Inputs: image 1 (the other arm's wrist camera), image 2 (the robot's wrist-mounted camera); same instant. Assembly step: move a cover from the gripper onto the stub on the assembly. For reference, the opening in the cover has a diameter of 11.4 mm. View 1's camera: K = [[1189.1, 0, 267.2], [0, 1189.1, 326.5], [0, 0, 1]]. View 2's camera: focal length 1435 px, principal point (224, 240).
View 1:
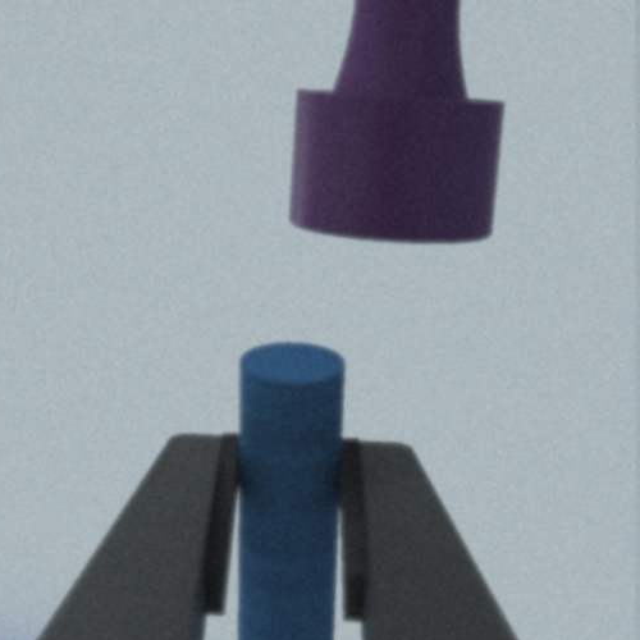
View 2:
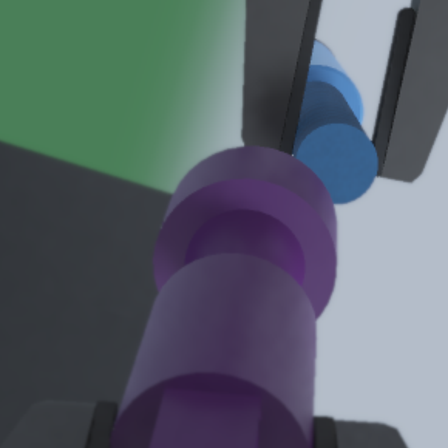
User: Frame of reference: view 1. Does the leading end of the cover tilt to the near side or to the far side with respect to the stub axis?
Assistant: Near side

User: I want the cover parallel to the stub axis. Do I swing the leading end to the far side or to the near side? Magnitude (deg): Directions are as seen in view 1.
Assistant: 8.4° to the far side

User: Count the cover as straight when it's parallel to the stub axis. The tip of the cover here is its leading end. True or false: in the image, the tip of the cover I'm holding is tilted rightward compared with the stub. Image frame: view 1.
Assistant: False

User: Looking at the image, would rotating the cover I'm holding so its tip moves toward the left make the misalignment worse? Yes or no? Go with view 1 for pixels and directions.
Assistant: Yes

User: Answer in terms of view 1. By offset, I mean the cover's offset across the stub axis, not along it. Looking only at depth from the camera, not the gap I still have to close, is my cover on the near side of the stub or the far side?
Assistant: It's on the far side.

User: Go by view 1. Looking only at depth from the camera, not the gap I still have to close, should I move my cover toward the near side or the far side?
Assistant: Toward the near side.
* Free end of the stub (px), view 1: (292, 361)
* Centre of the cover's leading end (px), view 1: (389, 228)
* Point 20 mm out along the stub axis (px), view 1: (297, 163)
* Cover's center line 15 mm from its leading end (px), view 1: (401, 78)
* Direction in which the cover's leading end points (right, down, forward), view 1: [-0.06, 0.97, 0.22]
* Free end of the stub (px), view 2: (336, 164)
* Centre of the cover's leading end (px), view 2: (251, 227)
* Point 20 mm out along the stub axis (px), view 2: (347, 191)
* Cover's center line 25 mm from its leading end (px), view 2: (237, 306)
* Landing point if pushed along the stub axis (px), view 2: (251, 209)
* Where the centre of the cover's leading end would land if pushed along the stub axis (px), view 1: (383, 335)
